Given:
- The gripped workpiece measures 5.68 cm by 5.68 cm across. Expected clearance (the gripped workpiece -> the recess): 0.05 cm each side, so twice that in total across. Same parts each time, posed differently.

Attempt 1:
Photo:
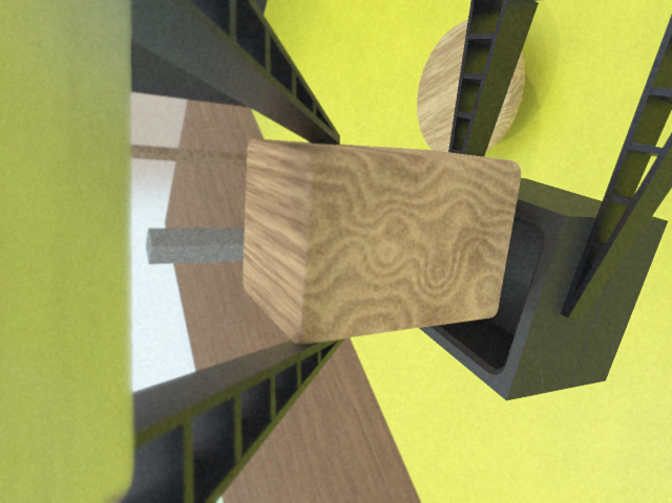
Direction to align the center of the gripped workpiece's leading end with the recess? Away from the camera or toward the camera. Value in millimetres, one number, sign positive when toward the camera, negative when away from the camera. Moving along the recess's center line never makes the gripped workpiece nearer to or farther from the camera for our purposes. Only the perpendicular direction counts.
-2.5

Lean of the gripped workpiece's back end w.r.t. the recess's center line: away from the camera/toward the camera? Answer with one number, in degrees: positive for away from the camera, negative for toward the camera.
0

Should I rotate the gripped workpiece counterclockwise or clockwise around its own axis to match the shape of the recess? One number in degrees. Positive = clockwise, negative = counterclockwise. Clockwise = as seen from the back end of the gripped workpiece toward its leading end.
6

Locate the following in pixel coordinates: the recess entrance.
(466, 274)

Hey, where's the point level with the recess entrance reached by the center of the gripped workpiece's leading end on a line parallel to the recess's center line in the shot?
(470, 227)

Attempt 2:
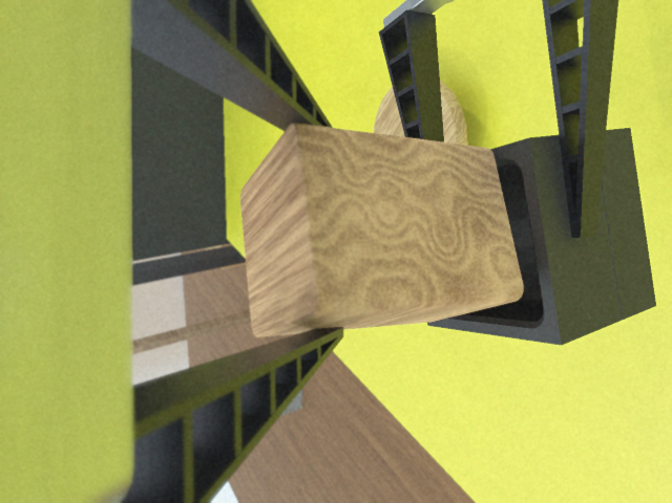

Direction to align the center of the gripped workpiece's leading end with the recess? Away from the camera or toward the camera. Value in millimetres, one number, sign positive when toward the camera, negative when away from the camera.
0.1

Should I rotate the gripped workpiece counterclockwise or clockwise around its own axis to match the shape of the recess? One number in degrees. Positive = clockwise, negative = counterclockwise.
14

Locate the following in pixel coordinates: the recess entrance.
(469, 247)

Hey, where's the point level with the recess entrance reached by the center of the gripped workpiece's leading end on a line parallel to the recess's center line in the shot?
(467, 238)

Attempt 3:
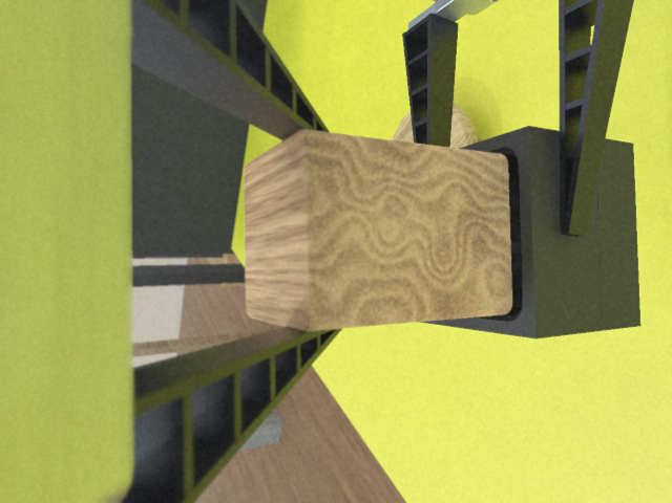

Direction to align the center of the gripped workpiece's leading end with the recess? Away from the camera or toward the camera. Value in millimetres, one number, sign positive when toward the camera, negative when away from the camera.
0.0

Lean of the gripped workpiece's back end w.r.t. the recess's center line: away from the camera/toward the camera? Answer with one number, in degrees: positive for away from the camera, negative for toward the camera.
0

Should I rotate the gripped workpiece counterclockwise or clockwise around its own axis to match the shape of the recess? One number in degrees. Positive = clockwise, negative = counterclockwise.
0

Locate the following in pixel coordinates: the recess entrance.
(458, 238)

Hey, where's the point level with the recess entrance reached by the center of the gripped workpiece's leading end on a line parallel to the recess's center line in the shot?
(458, 238)

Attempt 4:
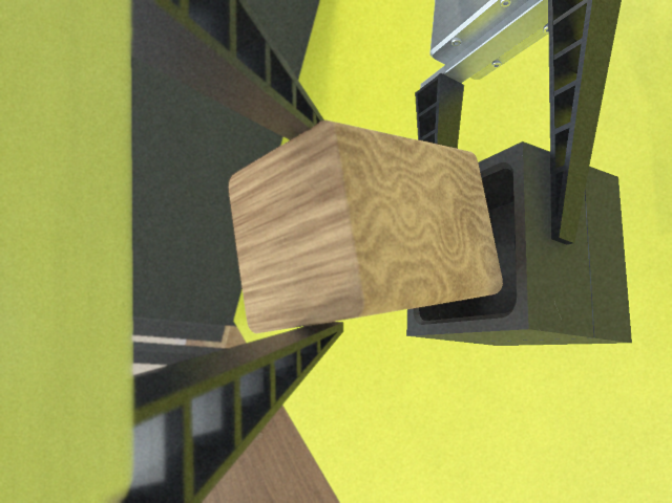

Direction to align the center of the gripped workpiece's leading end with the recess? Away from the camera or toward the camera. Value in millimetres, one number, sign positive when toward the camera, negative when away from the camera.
3.9

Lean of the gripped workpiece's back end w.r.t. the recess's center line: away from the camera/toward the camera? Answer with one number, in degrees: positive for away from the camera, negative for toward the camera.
-19

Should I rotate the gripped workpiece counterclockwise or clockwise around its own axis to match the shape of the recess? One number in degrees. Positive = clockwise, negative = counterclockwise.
2

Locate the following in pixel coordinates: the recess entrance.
(458, 249)

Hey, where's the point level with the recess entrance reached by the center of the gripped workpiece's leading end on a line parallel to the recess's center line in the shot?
(454, 241)

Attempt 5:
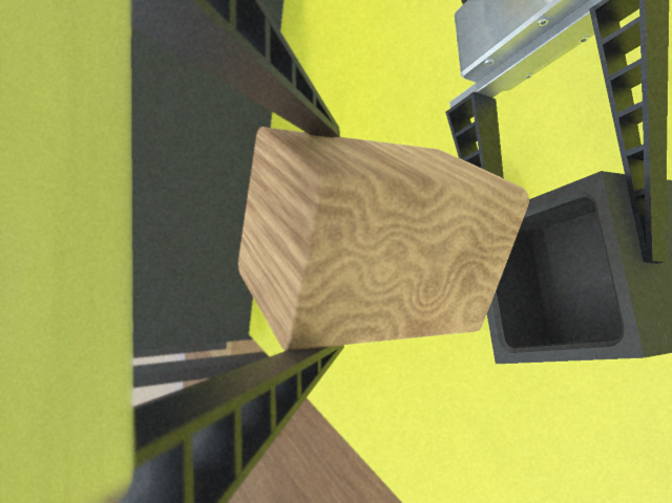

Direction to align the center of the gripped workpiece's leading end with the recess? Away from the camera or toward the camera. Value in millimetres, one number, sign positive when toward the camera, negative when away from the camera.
3.6

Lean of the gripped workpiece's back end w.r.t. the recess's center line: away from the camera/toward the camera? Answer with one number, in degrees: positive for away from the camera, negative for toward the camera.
1

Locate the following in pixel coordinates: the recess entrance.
(542, 278)

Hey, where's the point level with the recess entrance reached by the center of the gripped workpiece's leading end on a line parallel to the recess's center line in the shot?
(535, 237)

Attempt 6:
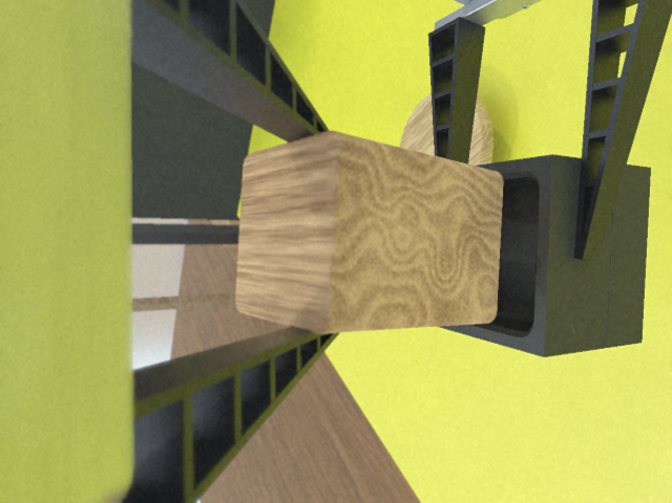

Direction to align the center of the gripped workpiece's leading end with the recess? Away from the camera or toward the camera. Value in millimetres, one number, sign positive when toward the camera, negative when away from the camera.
5.8

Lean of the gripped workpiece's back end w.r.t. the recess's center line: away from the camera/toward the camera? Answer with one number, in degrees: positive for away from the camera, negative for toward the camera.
-10

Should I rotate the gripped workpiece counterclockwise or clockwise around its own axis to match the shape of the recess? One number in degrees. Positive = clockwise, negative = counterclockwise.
2

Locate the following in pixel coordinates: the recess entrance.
(474, 251)

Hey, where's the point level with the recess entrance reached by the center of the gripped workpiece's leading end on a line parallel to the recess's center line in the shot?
(465, 246)

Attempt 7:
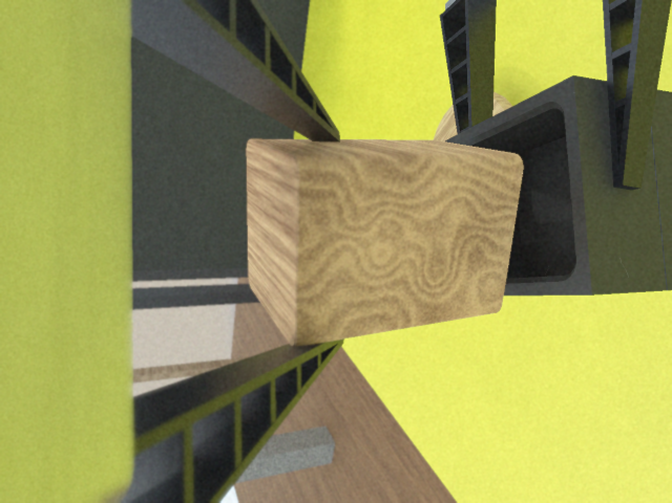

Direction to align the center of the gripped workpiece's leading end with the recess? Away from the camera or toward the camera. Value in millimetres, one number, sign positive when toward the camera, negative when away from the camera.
6.3

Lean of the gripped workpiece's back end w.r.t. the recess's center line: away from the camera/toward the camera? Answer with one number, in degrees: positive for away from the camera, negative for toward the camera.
-1

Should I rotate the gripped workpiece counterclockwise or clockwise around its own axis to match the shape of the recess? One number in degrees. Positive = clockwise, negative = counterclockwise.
-22

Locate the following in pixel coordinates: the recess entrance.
(504, 203)

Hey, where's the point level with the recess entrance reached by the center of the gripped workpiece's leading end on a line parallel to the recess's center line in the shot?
(492, 221)

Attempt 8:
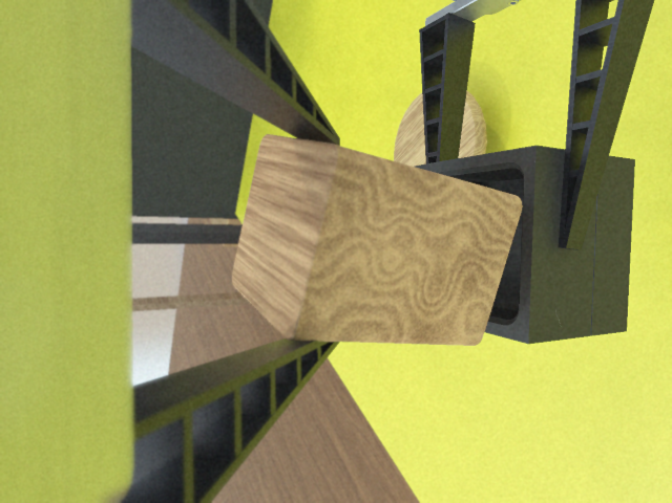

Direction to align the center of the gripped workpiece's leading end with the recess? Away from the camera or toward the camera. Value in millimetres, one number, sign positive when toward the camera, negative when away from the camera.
-4.5

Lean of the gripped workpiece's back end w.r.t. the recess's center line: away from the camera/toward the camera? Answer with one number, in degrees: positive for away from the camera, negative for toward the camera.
-4

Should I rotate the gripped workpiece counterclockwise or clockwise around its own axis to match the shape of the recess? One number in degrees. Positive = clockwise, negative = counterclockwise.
-12

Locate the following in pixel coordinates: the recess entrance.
(462, 242)

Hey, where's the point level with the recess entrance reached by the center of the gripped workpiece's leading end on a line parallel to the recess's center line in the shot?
(470, 254)
